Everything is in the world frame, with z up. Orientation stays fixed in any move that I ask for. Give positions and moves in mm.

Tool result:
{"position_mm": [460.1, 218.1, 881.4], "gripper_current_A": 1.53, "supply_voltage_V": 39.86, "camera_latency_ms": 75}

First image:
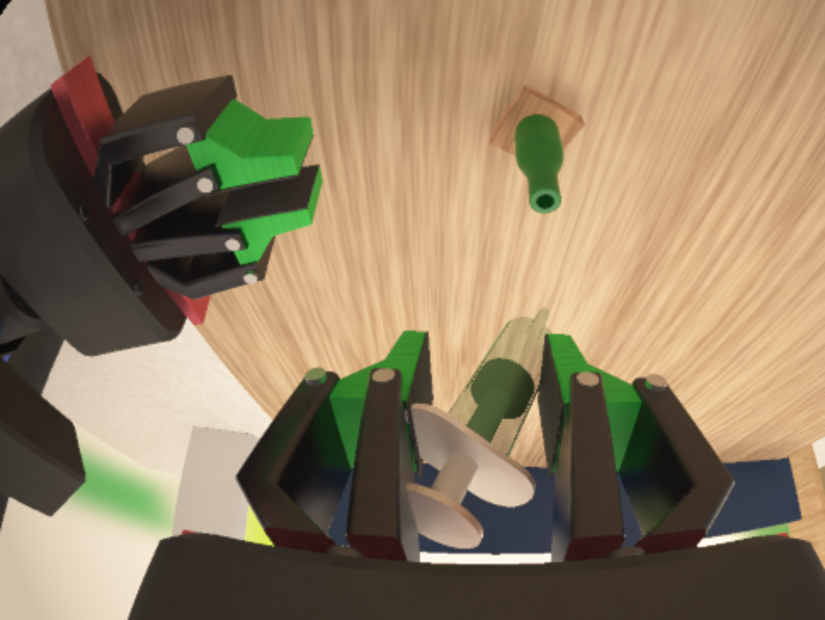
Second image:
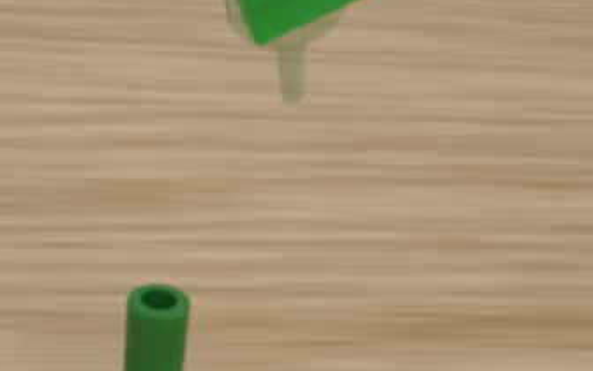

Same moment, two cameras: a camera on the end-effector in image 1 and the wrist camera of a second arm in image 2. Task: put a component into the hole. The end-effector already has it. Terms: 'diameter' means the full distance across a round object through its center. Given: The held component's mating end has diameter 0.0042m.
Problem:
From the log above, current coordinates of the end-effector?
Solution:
[460.1, 218.1, 881.4]
